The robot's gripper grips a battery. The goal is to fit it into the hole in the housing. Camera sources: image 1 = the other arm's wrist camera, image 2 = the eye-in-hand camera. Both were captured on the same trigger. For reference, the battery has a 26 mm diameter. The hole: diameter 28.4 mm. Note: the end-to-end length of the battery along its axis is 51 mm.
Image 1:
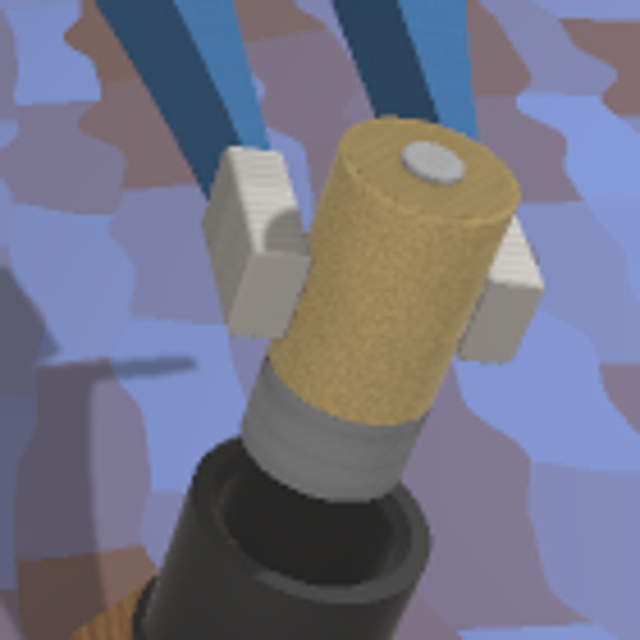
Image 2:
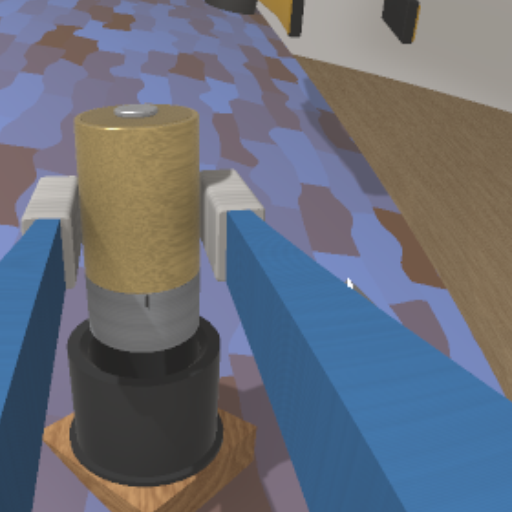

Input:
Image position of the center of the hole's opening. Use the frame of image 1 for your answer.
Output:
(311, 513)
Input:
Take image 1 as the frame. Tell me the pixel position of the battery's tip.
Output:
(321, 447)
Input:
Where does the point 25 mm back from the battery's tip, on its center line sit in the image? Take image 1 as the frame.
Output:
(372, 315)
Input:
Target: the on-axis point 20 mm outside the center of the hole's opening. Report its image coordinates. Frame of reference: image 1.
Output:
(351, 415)
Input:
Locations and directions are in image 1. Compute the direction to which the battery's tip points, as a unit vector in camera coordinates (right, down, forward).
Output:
[-0.21, 0.68, 0.70]
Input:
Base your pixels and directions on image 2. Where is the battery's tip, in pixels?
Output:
(144, 322)
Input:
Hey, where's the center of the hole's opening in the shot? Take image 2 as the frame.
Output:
(143, 341)
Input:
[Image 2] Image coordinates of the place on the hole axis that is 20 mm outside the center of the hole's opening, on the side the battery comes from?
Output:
(141, 270)
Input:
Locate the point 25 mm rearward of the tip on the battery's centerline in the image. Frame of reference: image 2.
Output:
(140, 225)
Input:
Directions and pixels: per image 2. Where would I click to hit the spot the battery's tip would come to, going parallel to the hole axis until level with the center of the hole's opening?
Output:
(145, 352)
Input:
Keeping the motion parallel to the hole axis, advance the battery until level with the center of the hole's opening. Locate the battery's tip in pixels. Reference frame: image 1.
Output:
(304, 489)
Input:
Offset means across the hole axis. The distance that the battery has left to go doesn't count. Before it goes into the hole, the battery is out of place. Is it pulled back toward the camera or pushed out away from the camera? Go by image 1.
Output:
Pushed out
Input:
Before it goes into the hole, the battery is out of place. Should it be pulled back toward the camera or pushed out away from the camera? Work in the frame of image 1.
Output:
Pulled back
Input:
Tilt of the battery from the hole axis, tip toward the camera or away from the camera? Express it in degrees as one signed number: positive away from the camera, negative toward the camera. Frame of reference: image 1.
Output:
-1.6
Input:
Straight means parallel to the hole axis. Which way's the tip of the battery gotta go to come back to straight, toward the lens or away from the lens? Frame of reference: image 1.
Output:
Away
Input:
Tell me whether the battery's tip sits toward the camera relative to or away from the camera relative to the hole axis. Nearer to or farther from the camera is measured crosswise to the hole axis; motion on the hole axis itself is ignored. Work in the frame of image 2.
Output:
toward
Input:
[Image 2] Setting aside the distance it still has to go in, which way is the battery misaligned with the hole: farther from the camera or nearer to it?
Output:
Nearer
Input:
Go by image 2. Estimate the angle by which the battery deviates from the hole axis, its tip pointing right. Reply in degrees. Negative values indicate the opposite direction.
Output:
0.4
